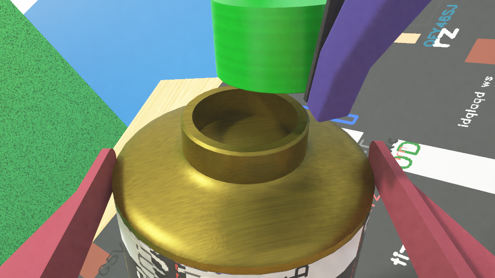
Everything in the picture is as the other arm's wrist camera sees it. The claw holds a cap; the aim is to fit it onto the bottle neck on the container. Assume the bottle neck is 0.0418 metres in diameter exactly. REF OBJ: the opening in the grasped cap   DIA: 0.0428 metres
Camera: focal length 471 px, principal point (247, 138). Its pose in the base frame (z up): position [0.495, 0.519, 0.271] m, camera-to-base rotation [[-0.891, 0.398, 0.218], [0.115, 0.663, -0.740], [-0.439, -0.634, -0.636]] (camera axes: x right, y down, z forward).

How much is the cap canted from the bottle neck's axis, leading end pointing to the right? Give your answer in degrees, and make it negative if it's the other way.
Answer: +5

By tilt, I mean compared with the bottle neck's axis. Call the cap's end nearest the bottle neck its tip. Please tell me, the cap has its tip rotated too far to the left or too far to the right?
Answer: Too far to the right.

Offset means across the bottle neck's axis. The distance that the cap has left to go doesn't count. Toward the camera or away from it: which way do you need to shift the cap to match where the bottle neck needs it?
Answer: Toward

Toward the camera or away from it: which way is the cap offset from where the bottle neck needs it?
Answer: Away

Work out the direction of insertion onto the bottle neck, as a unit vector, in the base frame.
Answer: [0.47, 0.11, -0.88]

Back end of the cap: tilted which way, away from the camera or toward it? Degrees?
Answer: Away from the camera, 9°

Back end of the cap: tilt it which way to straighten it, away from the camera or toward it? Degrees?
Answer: Toward the camera, 9°

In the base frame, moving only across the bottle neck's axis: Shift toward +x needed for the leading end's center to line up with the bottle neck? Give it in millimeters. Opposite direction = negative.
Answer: +12

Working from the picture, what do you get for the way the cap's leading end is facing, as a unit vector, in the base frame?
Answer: [0.41, 0.27, -0.87]

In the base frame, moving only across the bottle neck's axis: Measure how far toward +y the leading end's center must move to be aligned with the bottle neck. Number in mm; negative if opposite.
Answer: +6

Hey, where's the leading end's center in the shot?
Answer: (287, 68)

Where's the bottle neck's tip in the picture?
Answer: (245, 114)

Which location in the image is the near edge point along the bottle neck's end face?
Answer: (240, 152)

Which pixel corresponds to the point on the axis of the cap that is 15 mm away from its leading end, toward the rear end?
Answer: (287, 21)

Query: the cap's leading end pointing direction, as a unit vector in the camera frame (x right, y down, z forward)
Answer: [0.05, 0.90, 0.44]

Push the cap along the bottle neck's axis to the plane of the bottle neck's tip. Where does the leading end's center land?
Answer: (284, 103)
